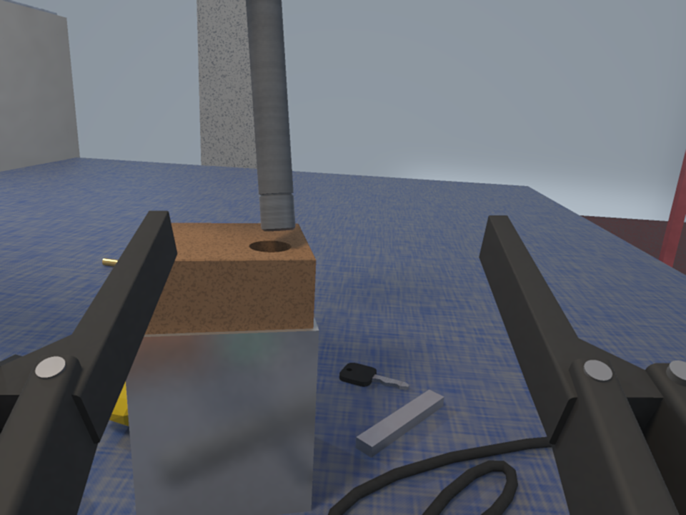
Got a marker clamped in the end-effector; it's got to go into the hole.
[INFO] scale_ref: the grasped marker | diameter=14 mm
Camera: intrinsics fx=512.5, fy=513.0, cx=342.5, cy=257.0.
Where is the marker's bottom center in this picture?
(278, 230)

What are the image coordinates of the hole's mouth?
(270, 246)

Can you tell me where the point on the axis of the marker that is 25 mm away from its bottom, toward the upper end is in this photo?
(274, 168)

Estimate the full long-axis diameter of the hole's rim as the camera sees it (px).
42

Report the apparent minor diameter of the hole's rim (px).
12

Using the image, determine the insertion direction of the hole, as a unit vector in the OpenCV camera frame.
[-0.05, 0.95, 0.29]

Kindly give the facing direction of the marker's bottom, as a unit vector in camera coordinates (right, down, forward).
[0.05, 0.99, 0.09]

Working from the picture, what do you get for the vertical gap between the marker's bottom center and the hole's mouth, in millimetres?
7

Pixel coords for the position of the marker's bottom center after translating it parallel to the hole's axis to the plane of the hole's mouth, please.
(278, 246)

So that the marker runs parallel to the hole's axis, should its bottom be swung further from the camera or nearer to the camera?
further

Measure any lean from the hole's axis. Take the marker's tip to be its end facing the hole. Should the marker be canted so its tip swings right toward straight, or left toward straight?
Left

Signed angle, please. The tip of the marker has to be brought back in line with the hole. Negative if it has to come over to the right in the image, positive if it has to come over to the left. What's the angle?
5°

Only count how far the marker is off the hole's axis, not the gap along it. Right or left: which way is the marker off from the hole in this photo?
It's off to the right.

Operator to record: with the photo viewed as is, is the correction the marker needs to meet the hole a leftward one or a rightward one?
Leftward
